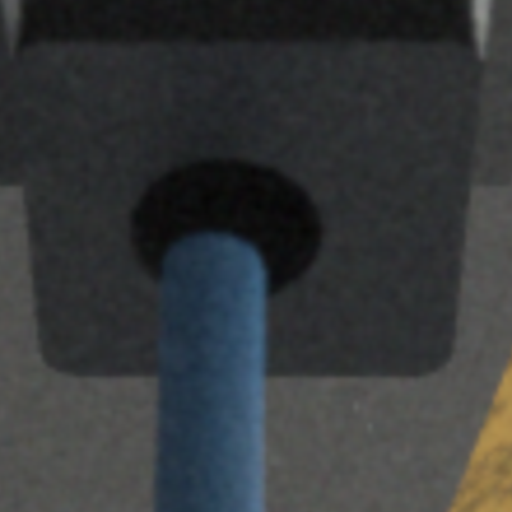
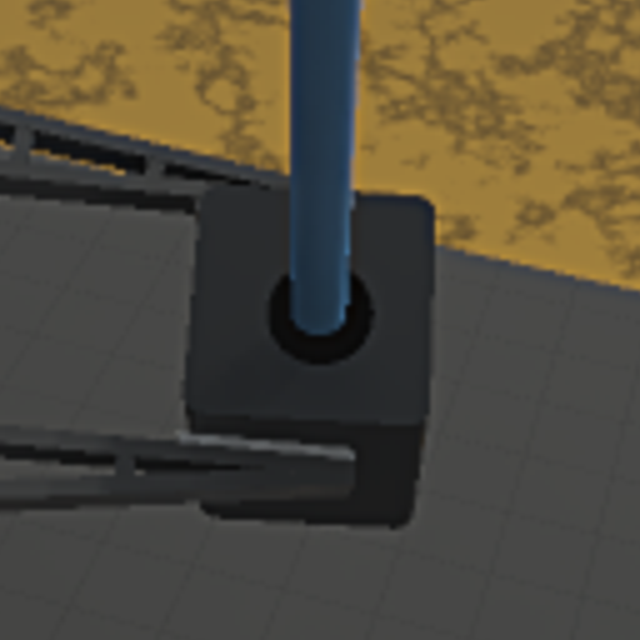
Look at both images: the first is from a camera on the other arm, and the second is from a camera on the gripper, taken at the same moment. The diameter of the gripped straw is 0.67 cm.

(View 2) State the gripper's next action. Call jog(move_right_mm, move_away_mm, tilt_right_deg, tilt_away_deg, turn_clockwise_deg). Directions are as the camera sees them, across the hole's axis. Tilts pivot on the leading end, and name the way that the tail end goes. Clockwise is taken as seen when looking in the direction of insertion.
jog(0.2, 0.9, 0, 0, 0)
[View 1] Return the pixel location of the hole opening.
[225, 234]
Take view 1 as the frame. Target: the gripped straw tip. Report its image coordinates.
[211, 270]
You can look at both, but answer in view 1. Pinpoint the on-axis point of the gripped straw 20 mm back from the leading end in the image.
[208, 498]
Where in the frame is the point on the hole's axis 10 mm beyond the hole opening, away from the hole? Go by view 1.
[224, 338]
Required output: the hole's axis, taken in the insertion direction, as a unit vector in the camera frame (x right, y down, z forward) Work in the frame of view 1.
[0.00, -0.75, 0.67]
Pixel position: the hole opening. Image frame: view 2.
[320, 313]
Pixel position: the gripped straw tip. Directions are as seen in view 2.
[318, 309]
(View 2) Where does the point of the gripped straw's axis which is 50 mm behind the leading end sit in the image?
[322, 144]
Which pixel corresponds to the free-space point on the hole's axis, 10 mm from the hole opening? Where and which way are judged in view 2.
[320, 284]
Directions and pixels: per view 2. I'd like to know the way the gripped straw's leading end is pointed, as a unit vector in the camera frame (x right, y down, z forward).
[-0.01, 0.52, 0.86]
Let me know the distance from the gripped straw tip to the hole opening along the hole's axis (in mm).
4 mm
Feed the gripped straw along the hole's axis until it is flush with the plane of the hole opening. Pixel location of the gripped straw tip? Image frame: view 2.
[318, 319]
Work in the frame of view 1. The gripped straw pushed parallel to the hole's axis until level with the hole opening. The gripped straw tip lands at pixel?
[212, 232]
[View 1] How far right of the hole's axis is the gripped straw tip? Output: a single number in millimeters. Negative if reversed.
-1
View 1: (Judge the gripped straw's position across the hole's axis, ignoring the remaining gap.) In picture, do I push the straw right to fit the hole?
Yes
